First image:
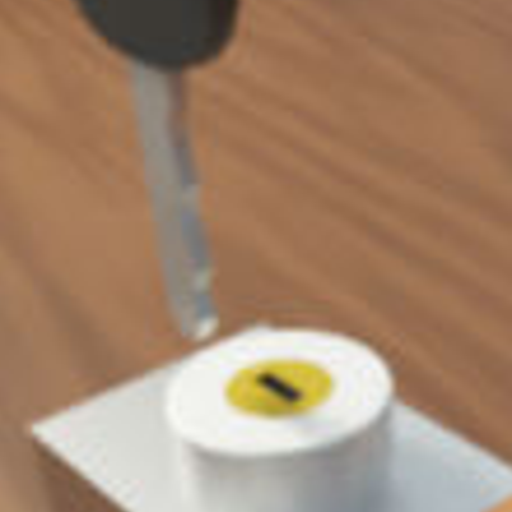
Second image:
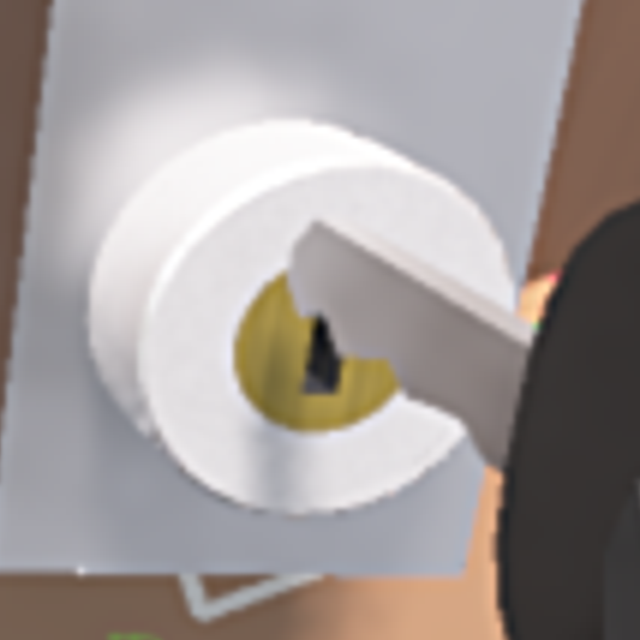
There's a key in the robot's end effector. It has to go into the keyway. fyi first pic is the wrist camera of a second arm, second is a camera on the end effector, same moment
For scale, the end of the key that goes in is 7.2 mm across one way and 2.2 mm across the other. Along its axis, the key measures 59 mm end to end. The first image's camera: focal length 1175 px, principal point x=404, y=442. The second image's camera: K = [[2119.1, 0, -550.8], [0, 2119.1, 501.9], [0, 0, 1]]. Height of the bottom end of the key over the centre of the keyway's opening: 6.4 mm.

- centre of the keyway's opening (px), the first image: x=279, y=387
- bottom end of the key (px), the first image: x=198, y=334
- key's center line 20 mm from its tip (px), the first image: x=172, y=170
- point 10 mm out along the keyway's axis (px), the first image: x=271, y=312
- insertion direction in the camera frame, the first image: [0.03, 0.81, 0.58]
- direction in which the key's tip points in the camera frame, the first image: [0.03, 0.81, 0.58]
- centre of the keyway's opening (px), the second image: x=327, y=344
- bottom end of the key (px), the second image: x=306, y=261
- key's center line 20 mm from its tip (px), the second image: x=443, y=351
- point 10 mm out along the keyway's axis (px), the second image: x=388, y=388
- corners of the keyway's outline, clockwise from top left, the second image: x=318, y=291, x=355, y=291, x=337, y=395, x=300, y=395
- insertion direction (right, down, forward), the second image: [-0.01, -0.36, 0.93]
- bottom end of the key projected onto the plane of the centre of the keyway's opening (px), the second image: x=269, y=237
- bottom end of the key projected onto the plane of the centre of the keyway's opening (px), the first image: x=205, y=380
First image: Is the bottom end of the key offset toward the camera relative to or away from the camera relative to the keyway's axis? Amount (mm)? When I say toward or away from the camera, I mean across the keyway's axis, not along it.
3.6 mm away
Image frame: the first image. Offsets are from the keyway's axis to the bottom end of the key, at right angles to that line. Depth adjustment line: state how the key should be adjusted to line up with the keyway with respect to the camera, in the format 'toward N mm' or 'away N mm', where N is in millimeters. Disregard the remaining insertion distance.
toward 3.6 mm
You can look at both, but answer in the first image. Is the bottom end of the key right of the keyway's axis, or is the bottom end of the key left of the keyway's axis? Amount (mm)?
8.5 mm left
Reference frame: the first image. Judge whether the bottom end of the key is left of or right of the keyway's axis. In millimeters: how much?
8.5 mm left
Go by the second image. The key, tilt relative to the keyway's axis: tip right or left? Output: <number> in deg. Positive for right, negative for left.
0
